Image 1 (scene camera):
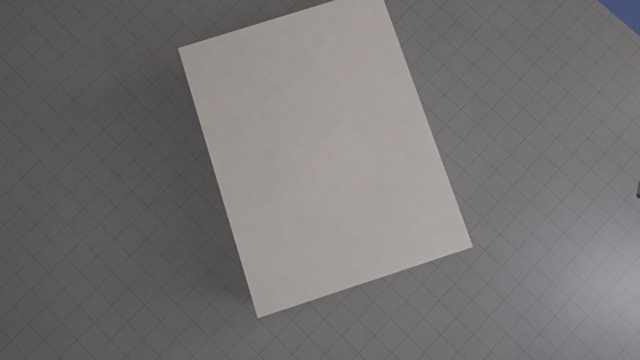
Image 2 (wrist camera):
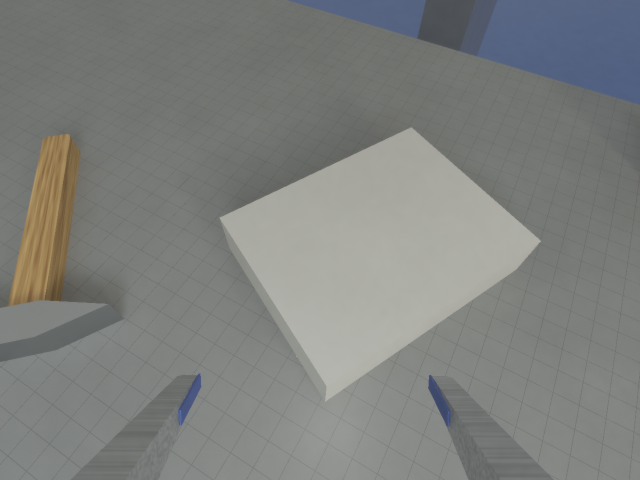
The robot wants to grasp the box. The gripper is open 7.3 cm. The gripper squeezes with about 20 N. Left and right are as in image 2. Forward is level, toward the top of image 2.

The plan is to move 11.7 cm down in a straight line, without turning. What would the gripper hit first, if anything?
Nothing
